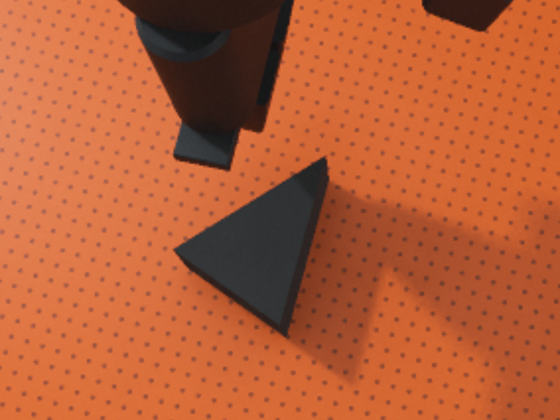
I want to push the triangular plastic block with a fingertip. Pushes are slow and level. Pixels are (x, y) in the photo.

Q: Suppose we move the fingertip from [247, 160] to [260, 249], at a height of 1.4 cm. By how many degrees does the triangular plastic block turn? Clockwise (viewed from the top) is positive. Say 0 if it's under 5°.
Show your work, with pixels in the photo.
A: In the photo, it goes mostly down.
The center of mass is at [263, 251].
The push's line passes through the center of mass.
Pushing down, through the center of mass, slides it with almost no turn.
Answer: 0
